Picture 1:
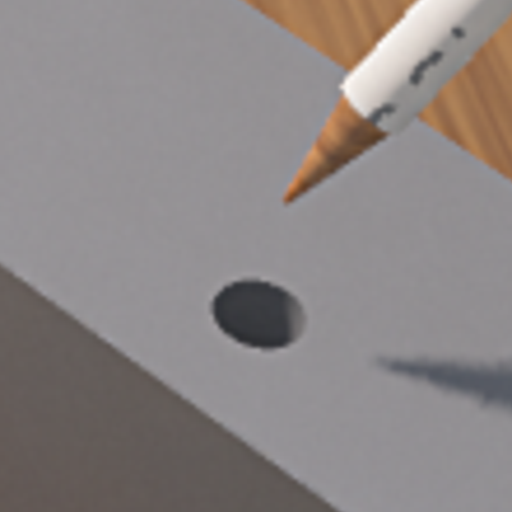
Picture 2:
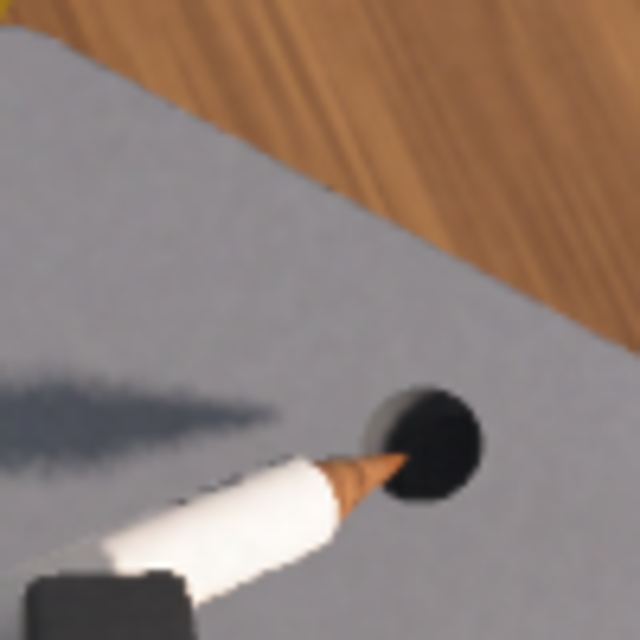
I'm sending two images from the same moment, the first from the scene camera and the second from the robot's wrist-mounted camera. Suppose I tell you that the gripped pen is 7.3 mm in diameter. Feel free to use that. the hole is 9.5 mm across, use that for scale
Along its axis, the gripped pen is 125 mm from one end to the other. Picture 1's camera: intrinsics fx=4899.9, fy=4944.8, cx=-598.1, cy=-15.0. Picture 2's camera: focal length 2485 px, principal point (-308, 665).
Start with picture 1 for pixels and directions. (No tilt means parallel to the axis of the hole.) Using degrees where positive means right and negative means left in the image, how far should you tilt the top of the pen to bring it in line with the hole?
-26°
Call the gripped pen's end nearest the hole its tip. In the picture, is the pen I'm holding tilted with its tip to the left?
Yes
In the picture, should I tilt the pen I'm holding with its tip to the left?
No
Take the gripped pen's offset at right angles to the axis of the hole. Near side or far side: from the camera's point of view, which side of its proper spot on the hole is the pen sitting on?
Far side
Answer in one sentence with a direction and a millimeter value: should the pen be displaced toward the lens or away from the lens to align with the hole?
It should be displaced 2 mm toward the lens.
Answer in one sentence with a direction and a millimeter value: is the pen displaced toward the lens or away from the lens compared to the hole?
It is displaced 2 mm away from the lens.
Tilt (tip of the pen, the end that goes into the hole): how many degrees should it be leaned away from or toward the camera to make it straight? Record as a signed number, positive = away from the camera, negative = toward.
24°
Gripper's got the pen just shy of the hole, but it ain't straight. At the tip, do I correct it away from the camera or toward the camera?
Away
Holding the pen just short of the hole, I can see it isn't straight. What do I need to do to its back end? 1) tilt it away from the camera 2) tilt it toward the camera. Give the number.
2
